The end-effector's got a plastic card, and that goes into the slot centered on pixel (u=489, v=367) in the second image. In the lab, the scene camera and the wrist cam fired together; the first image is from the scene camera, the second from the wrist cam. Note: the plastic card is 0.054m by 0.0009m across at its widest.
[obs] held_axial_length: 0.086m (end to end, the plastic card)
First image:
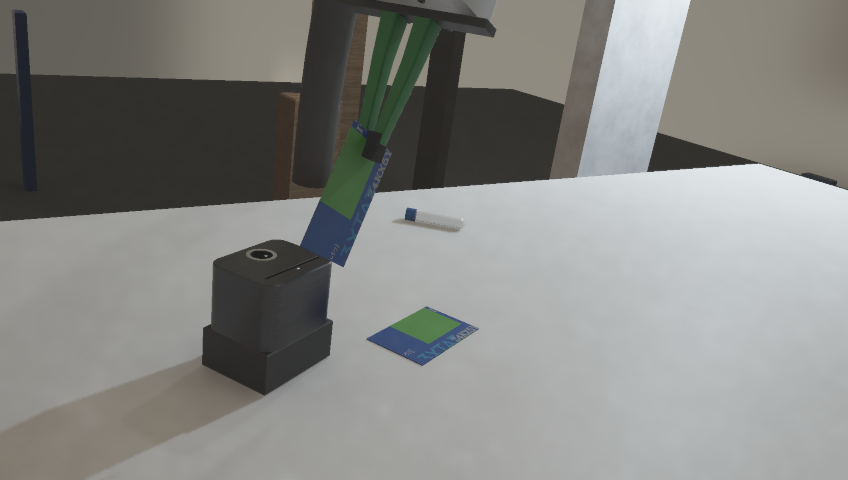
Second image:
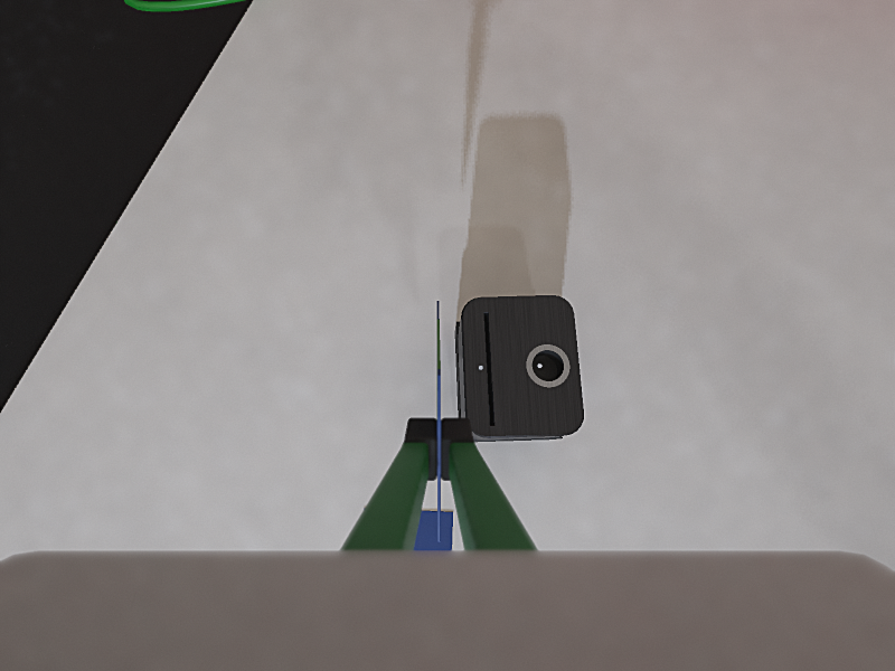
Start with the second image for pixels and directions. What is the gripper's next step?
Swing the plastic card's back end 31° up in the image, pivoting on its tip. Move the plastic card 24.7 mm right and 1.3 mm down in the image. Then push it straight in.
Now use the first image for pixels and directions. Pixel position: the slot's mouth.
(293, 267)
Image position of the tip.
(322, 257)
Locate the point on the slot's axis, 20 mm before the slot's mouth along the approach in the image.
(295, 239)
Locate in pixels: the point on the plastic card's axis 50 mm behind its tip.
(352, 186)
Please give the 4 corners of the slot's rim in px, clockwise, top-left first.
(264, 278), (317, 256), (319, 256), (267, 279)
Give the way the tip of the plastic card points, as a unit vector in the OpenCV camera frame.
[-0.37, 0.92, -0.12]
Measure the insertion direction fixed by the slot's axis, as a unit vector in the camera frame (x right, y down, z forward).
[-0.13, 0.93, 0.35]
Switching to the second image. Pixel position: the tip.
(437, 358)
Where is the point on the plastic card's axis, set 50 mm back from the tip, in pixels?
(438, 407)
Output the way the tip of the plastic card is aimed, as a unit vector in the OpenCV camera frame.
[-0.01, -0.30, 0.96]
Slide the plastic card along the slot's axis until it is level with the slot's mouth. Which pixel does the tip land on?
(437, 364)
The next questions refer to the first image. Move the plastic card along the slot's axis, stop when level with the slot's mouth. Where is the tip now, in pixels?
(320, 279)
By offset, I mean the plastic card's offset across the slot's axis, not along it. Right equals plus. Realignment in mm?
-18.4 mm
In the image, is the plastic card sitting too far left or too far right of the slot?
Right
